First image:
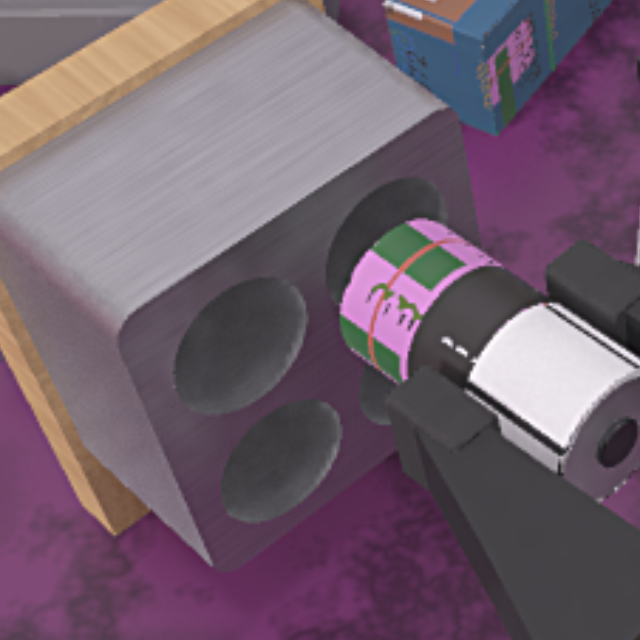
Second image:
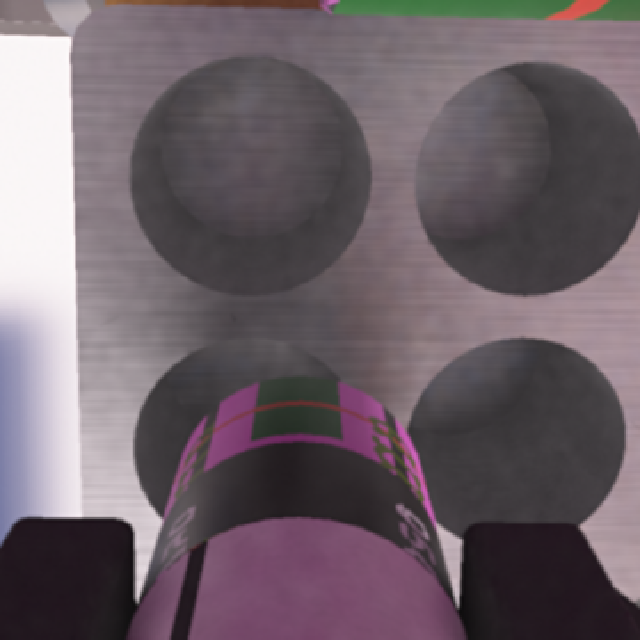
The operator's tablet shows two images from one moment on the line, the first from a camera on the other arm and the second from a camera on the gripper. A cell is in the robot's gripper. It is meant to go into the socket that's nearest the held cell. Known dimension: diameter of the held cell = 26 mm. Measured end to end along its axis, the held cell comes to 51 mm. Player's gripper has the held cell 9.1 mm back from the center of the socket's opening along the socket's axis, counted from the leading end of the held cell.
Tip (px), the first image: [397, 288]
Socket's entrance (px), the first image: [387, 246]
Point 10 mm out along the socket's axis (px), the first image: [426, 276]
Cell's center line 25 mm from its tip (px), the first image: [503, 362]
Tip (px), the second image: [299, 491]
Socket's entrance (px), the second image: [249, 448]
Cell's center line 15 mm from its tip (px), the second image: [298, 571]
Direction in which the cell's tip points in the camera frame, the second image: [-0.01, -0.18, 0.98]
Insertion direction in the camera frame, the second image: [-0.07, -0.17, 0.98]
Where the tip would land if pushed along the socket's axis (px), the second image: [296, 454]
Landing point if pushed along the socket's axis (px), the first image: [362, 260]

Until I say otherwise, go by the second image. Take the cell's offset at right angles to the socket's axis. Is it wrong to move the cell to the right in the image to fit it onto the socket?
Yes

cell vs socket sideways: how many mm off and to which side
5.4 mm, right

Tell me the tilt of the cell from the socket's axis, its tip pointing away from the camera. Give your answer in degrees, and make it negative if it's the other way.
-1

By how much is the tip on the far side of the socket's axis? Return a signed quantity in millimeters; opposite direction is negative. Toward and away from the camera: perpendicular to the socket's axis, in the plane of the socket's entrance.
1.0

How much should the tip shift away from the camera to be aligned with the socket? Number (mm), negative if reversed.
-1.0

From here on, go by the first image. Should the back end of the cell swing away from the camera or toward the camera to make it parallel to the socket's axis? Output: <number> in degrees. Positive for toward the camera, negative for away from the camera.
1

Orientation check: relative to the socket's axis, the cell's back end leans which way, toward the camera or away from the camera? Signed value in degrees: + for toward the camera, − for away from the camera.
-1
